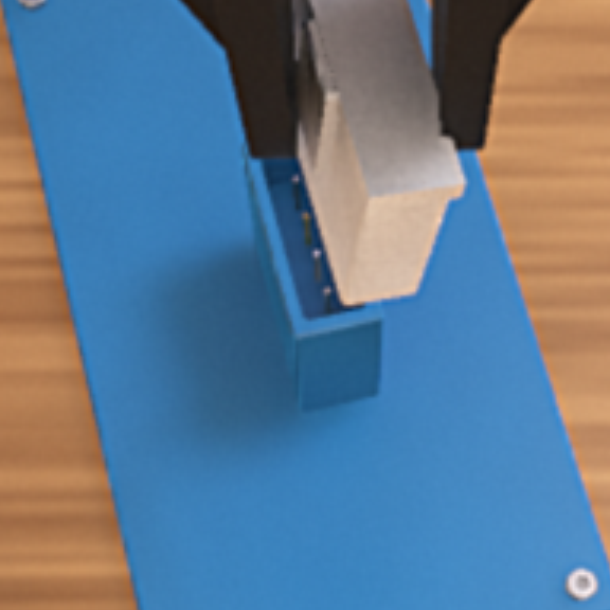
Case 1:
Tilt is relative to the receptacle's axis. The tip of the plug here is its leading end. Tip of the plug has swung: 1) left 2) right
1
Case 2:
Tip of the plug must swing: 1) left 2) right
2
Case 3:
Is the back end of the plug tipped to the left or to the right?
right
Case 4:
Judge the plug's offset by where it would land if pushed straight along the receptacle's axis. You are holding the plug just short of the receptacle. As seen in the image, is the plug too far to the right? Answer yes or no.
Yes
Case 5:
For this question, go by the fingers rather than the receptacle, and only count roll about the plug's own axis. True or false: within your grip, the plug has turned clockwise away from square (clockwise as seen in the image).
False
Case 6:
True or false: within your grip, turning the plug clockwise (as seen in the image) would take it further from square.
False
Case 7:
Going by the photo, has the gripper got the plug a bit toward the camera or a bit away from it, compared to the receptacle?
A bit toward the camera, 17 mm.
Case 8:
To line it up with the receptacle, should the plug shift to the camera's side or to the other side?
the other side
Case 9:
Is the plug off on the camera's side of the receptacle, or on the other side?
the camera's side
